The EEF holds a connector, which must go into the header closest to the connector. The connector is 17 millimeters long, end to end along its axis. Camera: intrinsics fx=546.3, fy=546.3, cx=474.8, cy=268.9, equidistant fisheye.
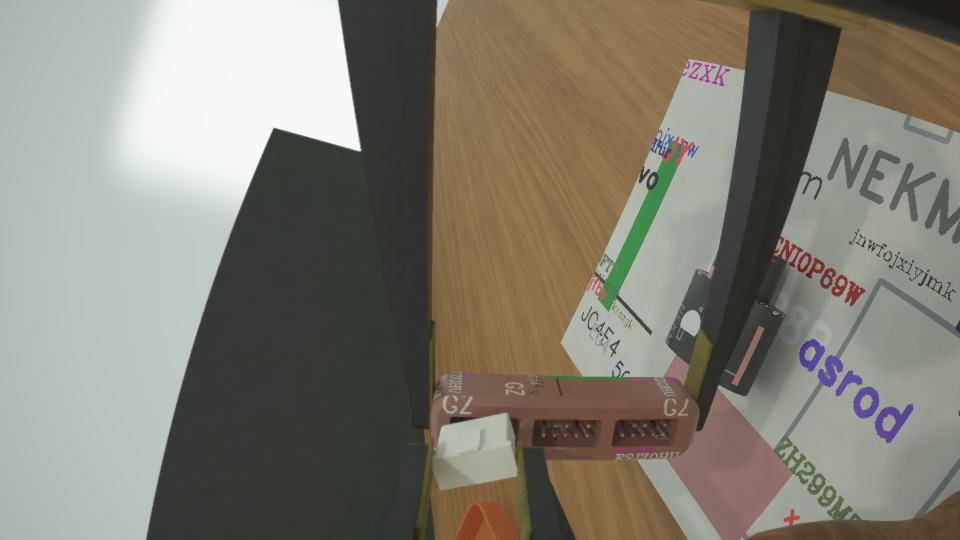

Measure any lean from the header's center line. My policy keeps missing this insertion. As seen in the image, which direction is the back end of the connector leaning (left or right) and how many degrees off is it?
Left, 2.7 degrees

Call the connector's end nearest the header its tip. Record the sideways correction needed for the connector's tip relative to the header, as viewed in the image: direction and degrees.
Left, 2.7°

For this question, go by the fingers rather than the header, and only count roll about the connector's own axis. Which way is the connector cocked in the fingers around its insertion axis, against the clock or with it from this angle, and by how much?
Against the clock, 17.7°

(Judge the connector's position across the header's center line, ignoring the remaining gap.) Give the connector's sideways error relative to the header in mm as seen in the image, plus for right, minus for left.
-1.6 mm

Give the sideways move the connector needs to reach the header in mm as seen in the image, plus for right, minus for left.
+1.6 mm

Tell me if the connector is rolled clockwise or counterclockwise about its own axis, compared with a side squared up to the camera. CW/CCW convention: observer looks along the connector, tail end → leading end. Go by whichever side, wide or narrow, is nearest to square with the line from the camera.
counterclockwise

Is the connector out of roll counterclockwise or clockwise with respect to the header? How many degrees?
counterclockwise, 17.7°

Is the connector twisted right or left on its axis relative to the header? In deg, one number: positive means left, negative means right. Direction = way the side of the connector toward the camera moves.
17.7
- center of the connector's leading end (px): (478, 432)
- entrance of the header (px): (484, 432)
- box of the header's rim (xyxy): [449, 416, 520, 446]
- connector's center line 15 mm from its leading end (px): (474, 464)
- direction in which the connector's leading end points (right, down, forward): [0.06, -0.24, 0.97]
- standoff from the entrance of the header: 1.9 mm
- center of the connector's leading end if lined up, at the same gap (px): (484, 435)
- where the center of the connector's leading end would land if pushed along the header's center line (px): (478, 428)
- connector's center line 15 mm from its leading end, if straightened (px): (477, 465)
